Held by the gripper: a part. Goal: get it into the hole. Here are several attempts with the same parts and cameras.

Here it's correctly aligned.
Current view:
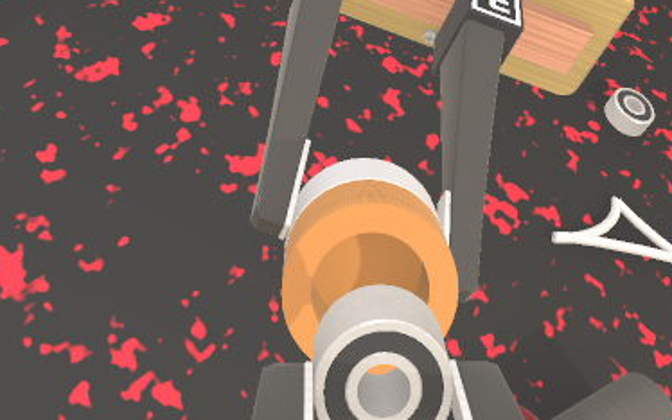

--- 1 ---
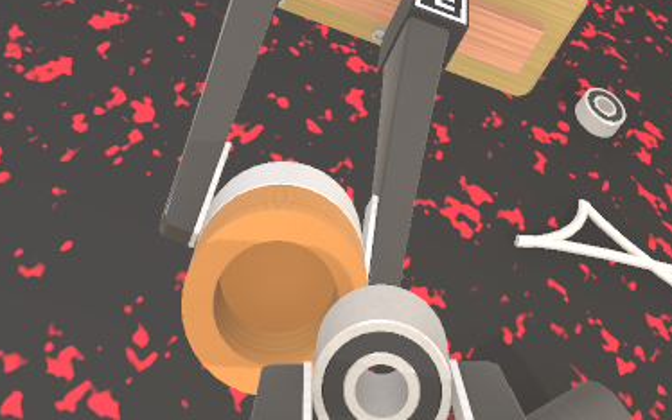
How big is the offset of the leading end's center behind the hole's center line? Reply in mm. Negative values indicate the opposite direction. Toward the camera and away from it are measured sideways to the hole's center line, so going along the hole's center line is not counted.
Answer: +2.6

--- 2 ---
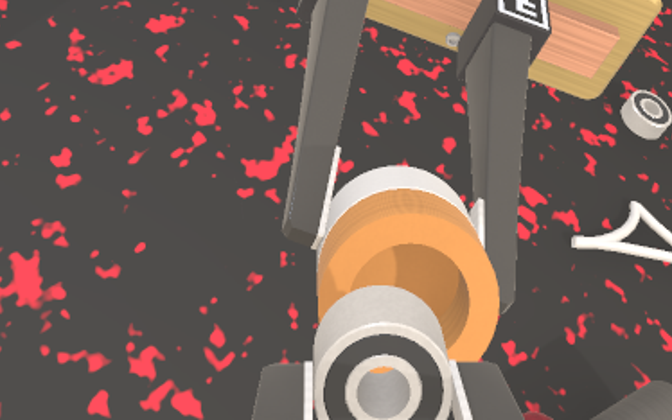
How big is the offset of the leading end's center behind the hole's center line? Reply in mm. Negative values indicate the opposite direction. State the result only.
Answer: -1.4

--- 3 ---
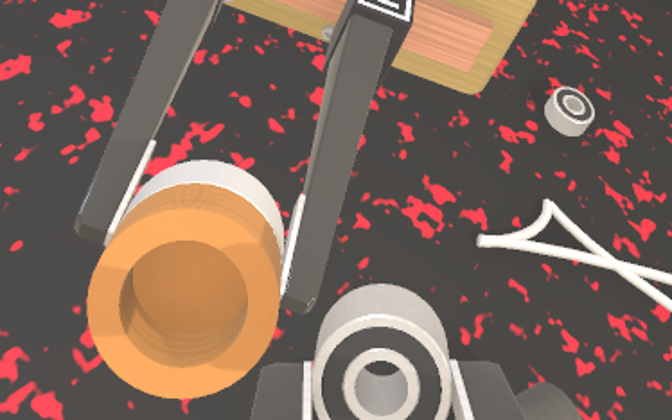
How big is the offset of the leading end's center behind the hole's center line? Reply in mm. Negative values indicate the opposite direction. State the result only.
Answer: +1.0
